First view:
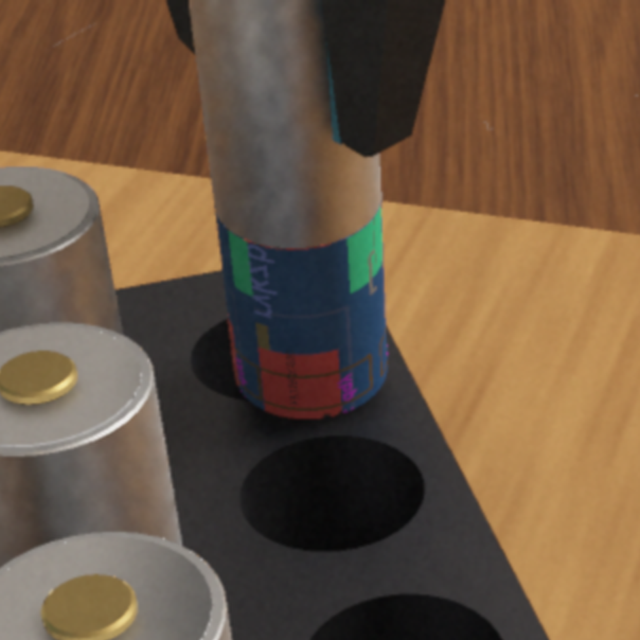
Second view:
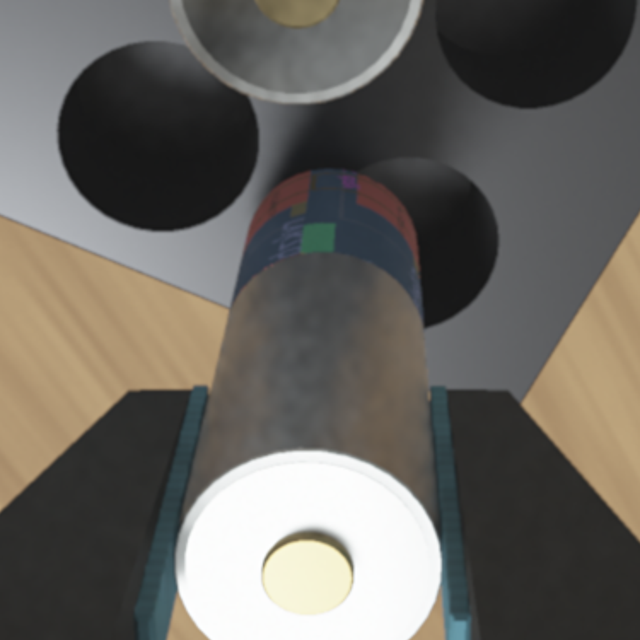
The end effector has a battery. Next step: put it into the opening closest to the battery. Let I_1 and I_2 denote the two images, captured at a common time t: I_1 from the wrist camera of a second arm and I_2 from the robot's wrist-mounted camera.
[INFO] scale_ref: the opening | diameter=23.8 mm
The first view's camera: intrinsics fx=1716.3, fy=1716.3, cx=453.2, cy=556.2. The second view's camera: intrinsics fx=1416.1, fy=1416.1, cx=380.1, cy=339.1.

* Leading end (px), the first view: (311, 369)
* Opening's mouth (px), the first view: (274, 353)
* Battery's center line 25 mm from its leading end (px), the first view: (299, 219)
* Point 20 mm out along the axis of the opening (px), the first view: (260, 228)
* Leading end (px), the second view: (331, 250)
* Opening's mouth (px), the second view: (405, 247)
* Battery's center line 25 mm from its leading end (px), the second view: (325, 333)
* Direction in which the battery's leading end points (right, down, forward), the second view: [-0.01, -0.41, 0.91]
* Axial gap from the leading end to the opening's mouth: 2.1 mm
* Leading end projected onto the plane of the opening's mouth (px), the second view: (330, 243)
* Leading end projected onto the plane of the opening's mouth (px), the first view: (312, 382)
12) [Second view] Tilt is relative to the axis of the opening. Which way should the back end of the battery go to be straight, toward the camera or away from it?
Away from the camera, by 4°.
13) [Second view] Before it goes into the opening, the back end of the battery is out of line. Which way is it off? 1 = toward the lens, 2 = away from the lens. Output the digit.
1
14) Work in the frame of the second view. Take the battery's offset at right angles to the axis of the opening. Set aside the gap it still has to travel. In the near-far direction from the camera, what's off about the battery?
It's too near the camera.
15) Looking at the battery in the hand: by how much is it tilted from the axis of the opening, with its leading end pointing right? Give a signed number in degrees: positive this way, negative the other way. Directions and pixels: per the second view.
4
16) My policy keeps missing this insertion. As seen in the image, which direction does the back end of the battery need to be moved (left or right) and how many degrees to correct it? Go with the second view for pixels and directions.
Right, 4 degrees
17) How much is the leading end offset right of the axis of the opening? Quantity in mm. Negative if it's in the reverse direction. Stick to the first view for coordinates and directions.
4.9
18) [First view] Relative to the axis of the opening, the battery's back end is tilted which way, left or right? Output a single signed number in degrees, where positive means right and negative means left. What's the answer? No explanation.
1
